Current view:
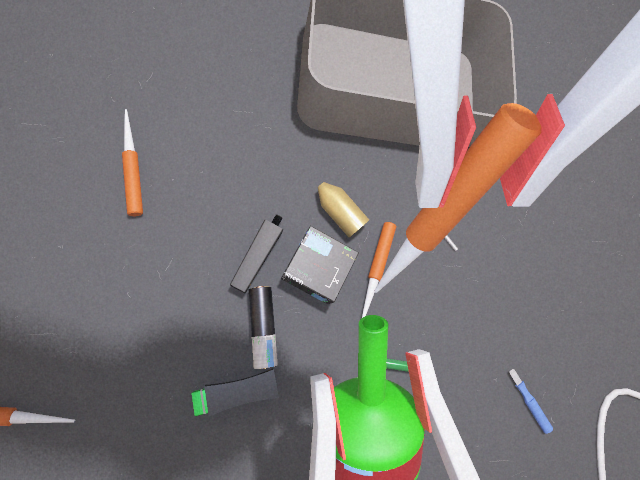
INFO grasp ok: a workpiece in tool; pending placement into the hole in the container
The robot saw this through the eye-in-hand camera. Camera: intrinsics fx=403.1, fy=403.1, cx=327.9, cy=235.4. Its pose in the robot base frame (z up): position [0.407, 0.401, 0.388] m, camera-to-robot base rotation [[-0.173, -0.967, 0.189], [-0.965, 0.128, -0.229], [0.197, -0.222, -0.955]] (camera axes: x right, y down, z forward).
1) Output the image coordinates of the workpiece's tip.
(375, 291)

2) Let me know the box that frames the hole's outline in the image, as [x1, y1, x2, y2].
[362, 316, 384, 330]

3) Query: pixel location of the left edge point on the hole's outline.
(362, 322)

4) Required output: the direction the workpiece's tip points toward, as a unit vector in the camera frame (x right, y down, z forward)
[-0.30, 0.57, 0.76]

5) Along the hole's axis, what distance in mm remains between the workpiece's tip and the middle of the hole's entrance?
10.4 mm

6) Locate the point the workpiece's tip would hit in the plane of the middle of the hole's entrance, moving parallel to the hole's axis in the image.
(375, 309)

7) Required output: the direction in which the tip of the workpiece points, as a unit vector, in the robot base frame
[-0.35, 0.19, -0.92]

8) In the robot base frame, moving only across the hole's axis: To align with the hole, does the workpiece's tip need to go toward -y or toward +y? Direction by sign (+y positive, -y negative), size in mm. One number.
4.9

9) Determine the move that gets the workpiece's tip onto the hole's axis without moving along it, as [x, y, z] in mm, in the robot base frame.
[-6.1, 4.9, 8.2]

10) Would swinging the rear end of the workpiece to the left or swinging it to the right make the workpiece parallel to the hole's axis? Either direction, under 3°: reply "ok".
left

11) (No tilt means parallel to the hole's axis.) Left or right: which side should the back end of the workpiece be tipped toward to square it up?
Left

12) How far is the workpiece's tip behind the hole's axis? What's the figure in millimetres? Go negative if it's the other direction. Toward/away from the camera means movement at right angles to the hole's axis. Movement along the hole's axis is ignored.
11.4

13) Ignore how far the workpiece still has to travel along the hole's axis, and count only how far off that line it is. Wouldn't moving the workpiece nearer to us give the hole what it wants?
Yes

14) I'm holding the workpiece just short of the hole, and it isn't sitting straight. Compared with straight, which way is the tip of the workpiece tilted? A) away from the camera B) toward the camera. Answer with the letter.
A

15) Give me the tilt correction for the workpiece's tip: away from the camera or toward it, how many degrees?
Toward the camera, 26°
